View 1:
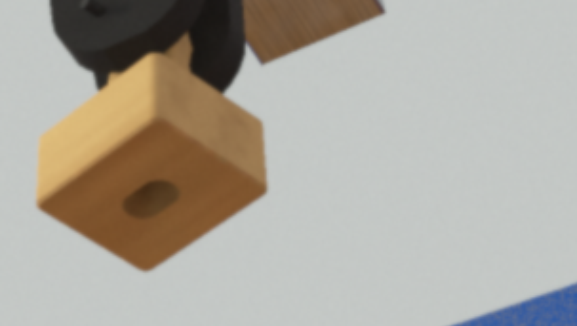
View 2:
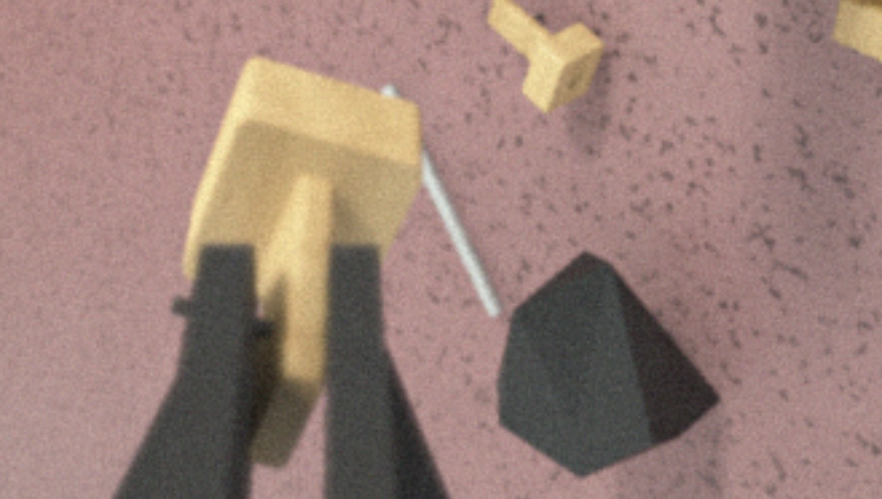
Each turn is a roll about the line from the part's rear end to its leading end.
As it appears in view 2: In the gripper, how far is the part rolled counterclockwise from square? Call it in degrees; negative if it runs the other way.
-19
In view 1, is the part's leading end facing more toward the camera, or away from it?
toward
